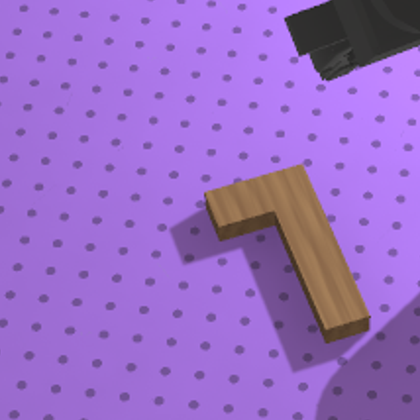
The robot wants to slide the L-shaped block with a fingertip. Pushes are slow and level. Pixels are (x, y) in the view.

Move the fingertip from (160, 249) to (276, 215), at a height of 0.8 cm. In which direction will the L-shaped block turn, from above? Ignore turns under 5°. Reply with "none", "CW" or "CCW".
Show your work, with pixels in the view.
In the view, it goes mostly right.
The center of mass is at (296, 241).
The push's line passes above the center of mass.
Pushing right, above the center of mass, turns it clockwise.
Answer: CW
